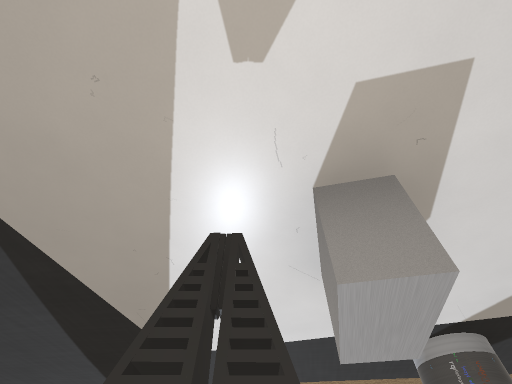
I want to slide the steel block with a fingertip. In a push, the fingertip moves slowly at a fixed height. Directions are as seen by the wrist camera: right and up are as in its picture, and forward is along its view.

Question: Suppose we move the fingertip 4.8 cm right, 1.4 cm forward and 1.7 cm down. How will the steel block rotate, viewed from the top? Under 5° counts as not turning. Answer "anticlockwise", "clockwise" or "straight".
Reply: clockwise

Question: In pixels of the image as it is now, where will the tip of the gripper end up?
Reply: [358, 277]

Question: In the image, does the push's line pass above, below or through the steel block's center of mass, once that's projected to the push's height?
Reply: Above it
